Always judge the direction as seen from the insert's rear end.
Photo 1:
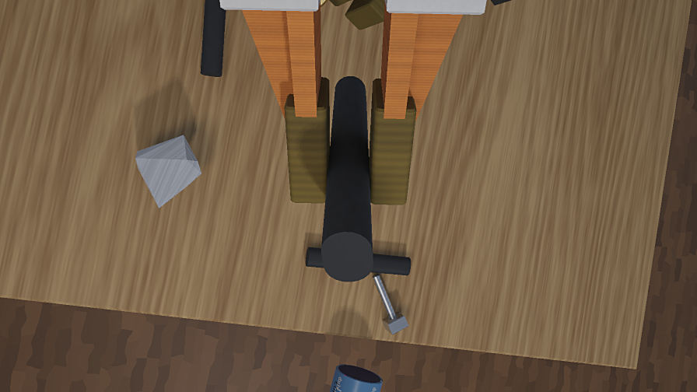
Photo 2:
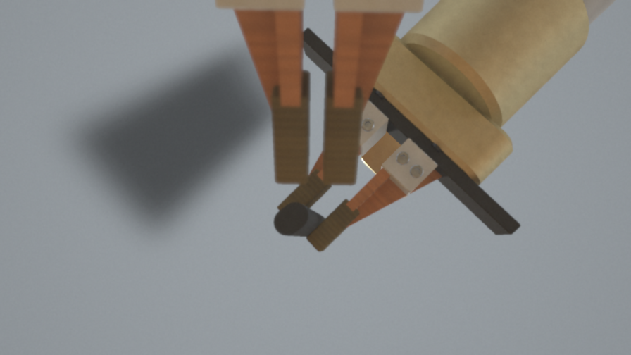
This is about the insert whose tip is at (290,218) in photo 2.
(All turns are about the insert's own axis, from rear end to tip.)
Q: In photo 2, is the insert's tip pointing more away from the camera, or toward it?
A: Toward

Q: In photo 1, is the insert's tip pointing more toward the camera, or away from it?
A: Away

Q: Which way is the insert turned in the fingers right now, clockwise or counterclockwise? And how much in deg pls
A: 6° counterclockwise
